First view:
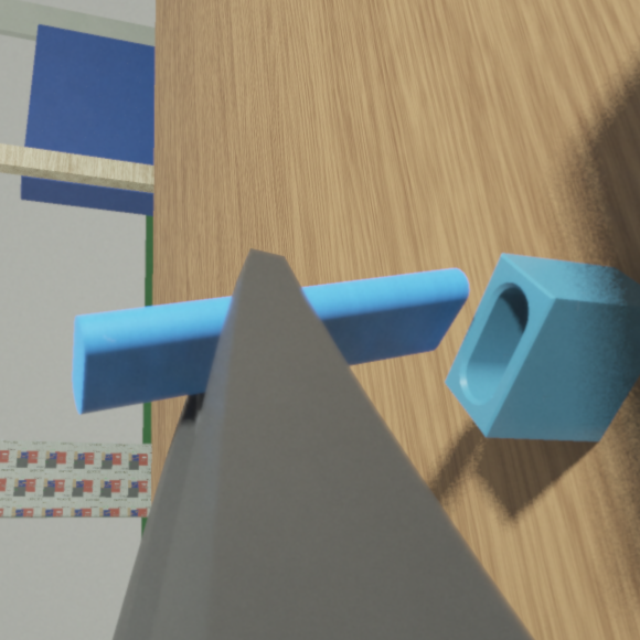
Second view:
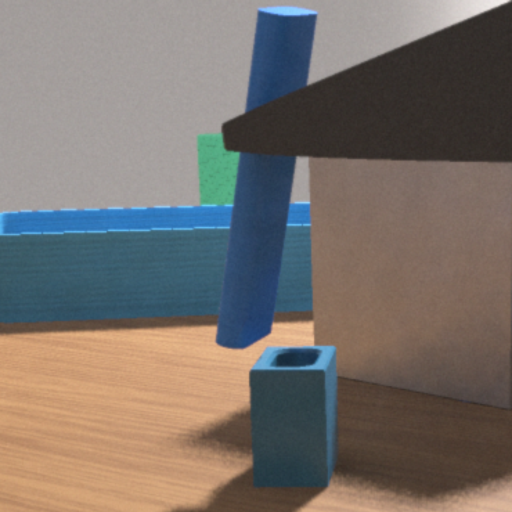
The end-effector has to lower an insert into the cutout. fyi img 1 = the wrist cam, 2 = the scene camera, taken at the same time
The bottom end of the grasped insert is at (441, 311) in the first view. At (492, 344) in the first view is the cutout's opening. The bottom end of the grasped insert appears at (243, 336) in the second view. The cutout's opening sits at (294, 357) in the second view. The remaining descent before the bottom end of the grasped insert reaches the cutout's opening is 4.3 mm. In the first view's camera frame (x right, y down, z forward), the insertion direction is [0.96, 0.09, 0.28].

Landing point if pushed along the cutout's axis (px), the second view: (244, 357)
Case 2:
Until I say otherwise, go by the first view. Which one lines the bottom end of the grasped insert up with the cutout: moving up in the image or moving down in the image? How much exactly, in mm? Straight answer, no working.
Down, 5 mm
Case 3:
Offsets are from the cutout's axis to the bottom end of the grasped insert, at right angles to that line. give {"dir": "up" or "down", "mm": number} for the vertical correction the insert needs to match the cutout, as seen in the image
{"dir": "down", "mm": 5}
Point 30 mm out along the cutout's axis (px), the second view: (289, 206)
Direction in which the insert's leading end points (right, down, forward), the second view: [-0.17, 0.90, 0.40]
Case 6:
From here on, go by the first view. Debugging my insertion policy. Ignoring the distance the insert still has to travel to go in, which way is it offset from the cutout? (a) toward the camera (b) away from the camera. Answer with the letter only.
b
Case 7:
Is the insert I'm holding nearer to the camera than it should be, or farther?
It's farther than it should be.
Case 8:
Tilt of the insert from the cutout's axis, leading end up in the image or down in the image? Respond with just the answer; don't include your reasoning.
Up
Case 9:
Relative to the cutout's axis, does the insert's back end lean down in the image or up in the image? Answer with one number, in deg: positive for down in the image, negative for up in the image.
12
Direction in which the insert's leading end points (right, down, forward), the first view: [0.92, -0.12, 0.37]
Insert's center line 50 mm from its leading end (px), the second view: (278, 85)
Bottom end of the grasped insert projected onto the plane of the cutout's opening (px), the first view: (462, 313)
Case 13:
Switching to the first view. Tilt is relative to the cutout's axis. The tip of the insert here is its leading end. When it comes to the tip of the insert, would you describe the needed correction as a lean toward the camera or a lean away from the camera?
Toward
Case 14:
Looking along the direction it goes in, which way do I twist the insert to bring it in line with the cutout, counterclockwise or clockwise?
Twist it 16° counterclockwise.
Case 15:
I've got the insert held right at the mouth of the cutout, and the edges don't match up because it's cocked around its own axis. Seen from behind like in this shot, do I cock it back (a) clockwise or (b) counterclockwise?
b
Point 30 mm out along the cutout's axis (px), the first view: (324, 331)
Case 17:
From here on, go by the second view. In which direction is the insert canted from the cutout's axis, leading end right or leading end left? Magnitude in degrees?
Left, 10°
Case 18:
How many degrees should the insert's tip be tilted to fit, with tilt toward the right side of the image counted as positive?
10°
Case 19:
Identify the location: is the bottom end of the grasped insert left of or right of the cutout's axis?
Left
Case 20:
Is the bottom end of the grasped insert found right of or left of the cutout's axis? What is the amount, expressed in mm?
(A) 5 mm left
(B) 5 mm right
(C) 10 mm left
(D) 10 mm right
C
